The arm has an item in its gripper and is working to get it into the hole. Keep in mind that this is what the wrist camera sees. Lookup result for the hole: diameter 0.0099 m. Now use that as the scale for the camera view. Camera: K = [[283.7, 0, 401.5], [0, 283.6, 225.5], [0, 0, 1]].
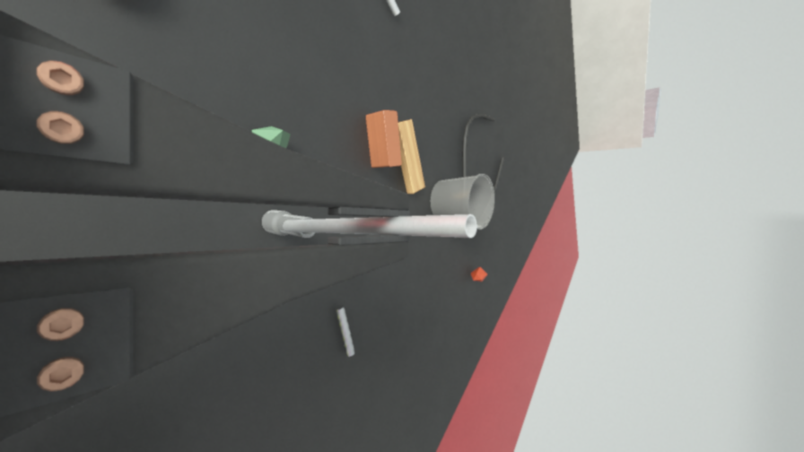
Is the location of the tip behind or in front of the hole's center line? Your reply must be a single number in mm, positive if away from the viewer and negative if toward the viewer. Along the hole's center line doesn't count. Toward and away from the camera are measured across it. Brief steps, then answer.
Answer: Tip at (288, 226), hole at (308, 227)
Gap along the axis ≈ 0.5 mm
Pushed straight in, it lands at (288, 225)
Its miss has a component of 19.8 px toward the viewer
Scale that way ≈ 1.46 px/mm
Offset = 19.8 / 1.46 = 13.6 mm
Answer: -13.6
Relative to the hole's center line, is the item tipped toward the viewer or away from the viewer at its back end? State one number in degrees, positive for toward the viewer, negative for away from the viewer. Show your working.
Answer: Tip at (288, 226)
50 mm back along its center line: (333, 226)
If it were straight, that would be at (334, 234)
The difference has a component of 2.9 px toward the viewer
At about 1.68 px/mm, that's 2.9 / 1.68 = 1.7 mm
Its back end leans asin(1.7 / 50) = 2° that way, so its tip points away from the viewer
Answer: 2
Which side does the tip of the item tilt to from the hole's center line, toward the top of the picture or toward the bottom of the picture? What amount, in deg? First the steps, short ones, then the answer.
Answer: Tip at (288, 226)
50 mm back along its center line: (333, 226)
If it were straight, that would be at (334, 234)
The difference has a component of 7.9 px toward the top of the picture
At about 1.98 px/mm, that's 7.9 / 1.98 = 4.0 mm
Its back end leans asin(4.0 / 50) = 5° that way, so its tip points toward the bottom of the picture
Answer: 5° down
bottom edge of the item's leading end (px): (287, 231)
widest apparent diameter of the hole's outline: 15 px
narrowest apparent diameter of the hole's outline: 13 px
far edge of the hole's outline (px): (314, 228)
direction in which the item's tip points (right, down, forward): [-0.72, 0.00, 0.69]
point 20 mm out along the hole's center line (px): (324, 230)
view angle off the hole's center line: 30°
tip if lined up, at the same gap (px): (308, 227)
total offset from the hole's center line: 13.7 mm
